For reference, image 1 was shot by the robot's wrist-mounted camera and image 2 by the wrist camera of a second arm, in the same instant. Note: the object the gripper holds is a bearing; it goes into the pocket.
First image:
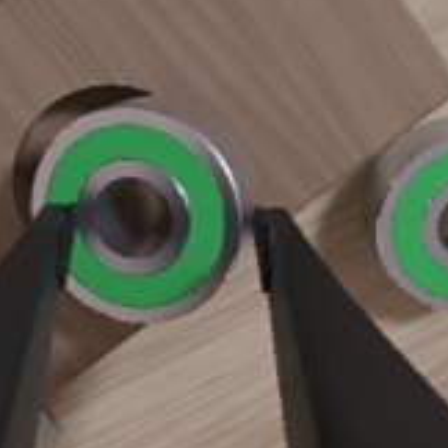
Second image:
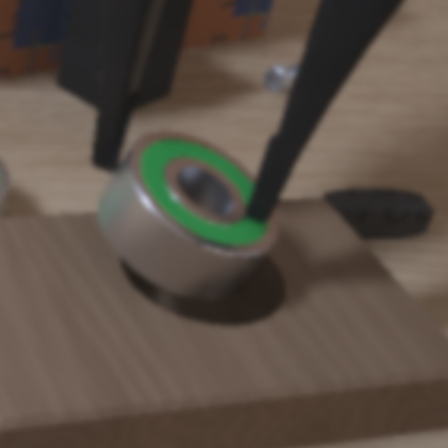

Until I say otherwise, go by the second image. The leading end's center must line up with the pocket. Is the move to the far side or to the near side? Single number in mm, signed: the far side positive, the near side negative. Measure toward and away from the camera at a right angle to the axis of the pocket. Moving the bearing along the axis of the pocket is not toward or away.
-1.3

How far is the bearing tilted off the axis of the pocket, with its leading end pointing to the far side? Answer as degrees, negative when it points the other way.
+3

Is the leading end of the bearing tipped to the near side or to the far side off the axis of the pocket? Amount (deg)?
3 degrees to the far side

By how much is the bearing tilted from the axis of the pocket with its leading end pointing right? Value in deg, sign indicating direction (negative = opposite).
-17
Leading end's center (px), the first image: (160, 198)
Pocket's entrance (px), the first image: (112, 185)
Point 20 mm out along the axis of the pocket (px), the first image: (104, 220)
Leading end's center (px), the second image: (171, 234)
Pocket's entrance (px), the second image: (202, 271)
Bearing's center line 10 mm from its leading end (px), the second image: (197, 200)
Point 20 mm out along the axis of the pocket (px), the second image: (227, 188)
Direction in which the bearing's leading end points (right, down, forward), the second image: [-0.37, 0.68, 0.63]
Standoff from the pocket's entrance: 5.5 mm
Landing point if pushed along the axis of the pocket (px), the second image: (165, 256)
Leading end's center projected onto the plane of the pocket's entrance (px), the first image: (160, 189)
